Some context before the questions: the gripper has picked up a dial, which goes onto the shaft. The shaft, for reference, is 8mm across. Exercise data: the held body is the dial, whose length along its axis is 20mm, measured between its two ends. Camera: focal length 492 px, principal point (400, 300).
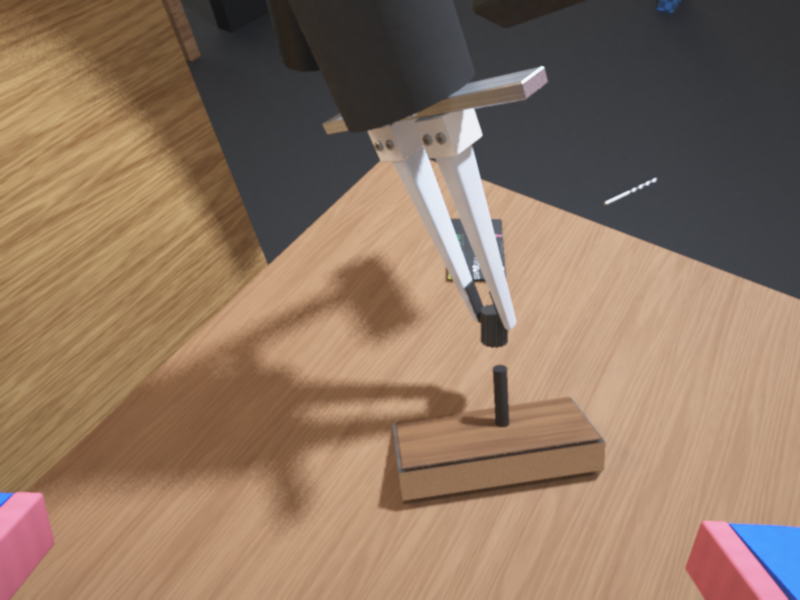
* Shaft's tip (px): (499, 368)
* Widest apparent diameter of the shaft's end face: 15 px
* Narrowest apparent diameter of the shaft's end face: 7 px
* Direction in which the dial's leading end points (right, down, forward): [0.07, 0.91, 0.41]
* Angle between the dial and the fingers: 20°
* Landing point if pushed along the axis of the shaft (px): (494, 355)
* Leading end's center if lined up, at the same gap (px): (499, 353)
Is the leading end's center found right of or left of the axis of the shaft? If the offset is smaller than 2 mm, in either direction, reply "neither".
Left
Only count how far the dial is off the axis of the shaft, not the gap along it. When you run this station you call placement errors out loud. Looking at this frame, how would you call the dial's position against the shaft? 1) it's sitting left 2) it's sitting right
1
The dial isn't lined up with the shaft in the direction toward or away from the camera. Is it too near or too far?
Too far
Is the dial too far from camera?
Yes
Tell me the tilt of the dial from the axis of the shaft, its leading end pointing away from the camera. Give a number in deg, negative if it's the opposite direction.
3
